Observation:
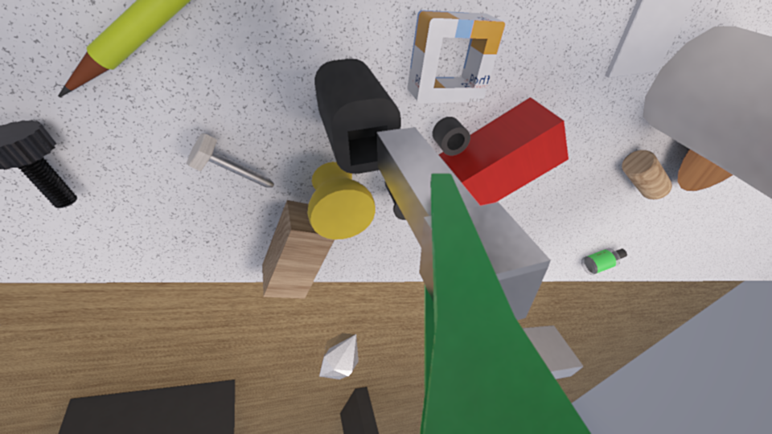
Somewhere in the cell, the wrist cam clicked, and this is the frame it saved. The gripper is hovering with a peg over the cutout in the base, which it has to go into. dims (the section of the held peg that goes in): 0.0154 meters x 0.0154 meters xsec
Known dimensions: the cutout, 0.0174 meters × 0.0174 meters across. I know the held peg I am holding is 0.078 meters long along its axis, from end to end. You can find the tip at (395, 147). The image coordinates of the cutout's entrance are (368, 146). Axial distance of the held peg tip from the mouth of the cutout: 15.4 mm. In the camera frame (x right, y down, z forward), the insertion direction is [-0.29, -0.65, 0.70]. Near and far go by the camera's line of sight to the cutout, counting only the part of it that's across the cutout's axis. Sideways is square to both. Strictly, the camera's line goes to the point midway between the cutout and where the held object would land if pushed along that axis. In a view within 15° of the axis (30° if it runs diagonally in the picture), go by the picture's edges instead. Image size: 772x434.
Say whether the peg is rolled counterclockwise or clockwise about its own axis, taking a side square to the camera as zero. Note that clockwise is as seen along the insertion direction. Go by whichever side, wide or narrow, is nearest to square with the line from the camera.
clockwise
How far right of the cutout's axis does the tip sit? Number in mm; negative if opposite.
9.7
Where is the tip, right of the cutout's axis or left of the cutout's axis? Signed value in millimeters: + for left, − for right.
-9.7
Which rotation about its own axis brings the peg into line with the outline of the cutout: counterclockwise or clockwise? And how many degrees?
1° counterclockwise
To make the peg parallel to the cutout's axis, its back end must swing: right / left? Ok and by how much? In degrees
1° left
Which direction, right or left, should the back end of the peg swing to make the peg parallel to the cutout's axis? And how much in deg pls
1° left
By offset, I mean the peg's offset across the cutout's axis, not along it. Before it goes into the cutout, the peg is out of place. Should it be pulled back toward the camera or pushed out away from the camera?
Pushed out
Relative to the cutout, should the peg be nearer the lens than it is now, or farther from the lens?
Farther
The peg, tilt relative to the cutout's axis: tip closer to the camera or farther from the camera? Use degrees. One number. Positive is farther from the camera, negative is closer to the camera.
2
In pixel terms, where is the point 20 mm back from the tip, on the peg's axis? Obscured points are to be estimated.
(413, 173)
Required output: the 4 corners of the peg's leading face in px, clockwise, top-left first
(376, 132), (415, 126), (413, 161), (377, 167)
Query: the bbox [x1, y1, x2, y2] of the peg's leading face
[376, 126, 415, 167]
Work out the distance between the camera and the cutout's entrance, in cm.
15.5 cm
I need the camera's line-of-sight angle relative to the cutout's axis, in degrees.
34
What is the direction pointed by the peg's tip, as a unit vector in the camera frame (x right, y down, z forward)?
[-0.29, -0.62, 0.73]
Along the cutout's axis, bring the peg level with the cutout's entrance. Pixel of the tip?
(384, 129)
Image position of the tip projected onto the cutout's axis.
(378, 165)
